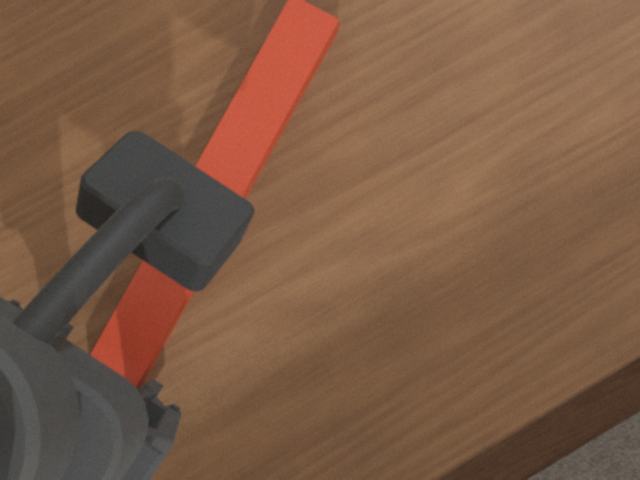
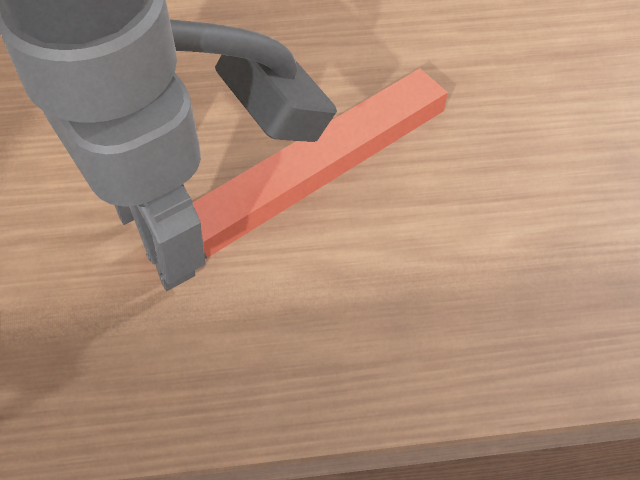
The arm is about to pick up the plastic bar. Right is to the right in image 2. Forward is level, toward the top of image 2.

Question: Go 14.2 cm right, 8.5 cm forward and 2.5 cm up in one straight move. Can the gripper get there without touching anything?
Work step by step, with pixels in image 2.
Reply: Path of the gripper's tip: [156, 246] to [391, 111]
Height above the table: 0.8 cm to 3.3 cm
Nothing is in the way.
Answer: Yes
